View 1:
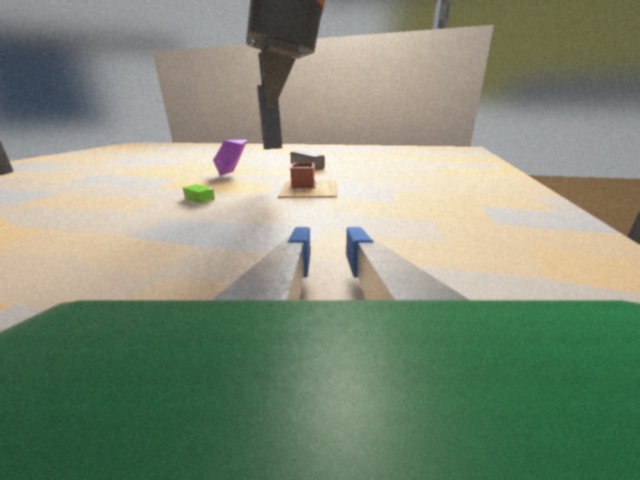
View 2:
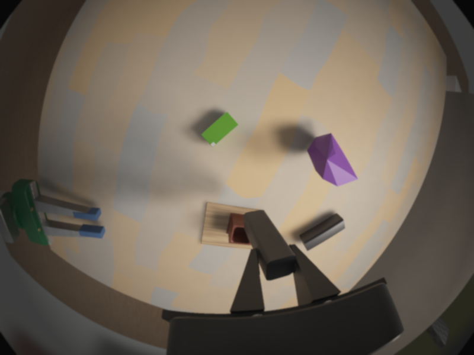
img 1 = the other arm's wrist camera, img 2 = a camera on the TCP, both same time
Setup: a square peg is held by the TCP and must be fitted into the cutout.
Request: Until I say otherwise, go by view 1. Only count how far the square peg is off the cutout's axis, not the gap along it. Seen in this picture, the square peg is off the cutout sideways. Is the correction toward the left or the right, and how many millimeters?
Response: Toward the right, 31 mm

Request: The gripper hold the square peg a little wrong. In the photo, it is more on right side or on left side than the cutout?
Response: Left side

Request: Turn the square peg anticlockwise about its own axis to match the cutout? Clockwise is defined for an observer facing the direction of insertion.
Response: No

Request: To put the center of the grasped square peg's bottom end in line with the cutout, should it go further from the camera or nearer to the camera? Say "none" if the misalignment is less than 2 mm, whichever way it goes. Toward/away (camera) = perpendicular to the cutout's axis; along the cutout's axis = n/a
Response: Nearer

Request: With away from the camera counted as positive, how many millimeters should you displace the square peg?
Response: -7 mm

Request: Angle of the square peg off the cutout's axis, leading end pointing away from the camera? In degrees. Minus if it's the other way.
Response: -6

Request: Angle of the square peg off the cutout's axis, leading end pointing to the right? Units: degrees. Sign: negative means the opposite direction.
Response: 1
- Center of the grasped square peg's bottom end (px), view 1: [272, 149]
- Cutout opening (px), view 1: [302, 165]
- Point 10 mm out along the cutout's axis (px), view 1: [302, 156]
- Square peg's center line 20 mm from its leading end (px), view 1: [271, 129]
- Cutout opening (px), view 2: [242, 235]
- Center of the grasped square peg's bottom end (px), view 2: [254, 220]
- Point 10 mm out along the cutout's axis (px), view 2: [243, 241]
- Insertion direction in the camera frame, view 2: [-0.09, -0.33, 0.94]
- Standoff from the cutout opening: 17 mm
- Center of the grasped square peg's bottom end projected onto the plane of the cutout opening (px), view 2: [251, 211]
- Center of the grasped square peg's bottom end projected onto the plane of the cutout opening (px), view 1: [274, 165]

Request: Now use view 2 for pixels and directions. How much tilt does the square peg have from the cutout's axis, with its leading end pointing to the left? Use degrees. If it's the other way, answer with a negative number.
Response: 6

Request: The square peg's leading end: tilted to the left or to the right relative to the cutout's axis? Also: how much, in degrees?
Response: 6° left
